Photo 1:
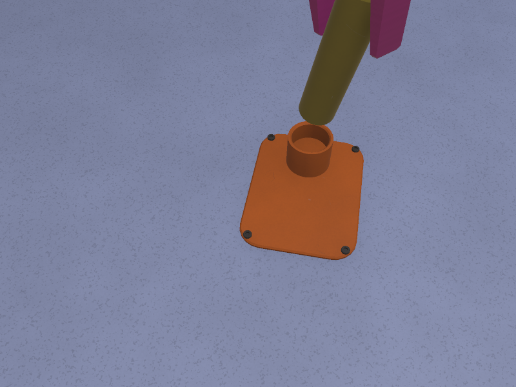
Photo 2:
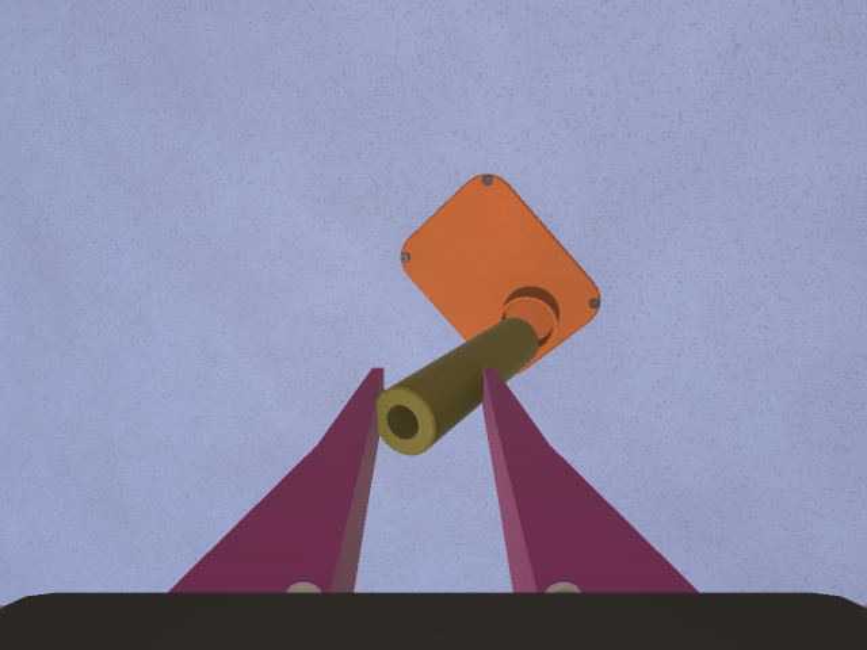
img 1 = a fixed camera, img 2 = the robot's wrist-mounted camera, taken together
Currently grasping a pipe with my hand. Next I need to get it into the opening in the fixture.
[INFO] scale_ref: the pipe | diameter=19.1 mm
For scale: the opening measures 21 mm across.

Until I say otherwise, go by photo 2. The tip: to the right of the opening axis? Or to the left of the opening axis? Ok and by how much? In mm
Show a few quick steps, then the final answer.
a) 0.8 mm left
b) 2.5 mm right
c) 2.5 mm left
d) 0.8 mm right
Tip at [514, 341], opening at [526, 326]
Gap along the axis ≈ 22.5 mm
Pushed straight in, it lands at [520, 325]
Its miss has a component of 6.1 px left
Scale that way ≈ 2.43 px/mm
Offset = 6.1 / 2.43 = 2.5 mm
=> c
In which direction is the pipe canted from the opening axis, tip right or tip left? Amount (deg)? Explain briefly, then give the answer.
Tip at [514, 341]
50 mm back along its center line: [456, 383]
If it were straight, that would be at [496, 394]
The difference has a component of 41.7 px left
At about 3.32 px/mm, that's 41.7 / 3.32 = 12.6 mm
Its rear end leans asin(12.6 / 50) = 15° that way, so its tip points right
=> 15° right
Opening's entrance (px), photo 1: [310, 137]
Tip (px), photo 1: [317, 109]
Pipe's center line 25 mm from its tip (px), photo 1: [329, 79]
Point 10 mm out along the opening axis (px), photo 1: [312, 124]
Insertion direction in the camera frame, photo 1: [-0.01, 0.60, 0.80]
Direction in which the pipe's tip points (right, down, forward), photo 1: [-0.14, 0.41, 0.90]
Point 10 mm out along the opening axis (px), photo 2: [524, 333]
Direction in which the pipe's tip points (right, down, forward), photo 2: [0.48, -0.23, 0.85]
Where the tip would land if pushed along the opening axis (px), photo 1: [313, 140]
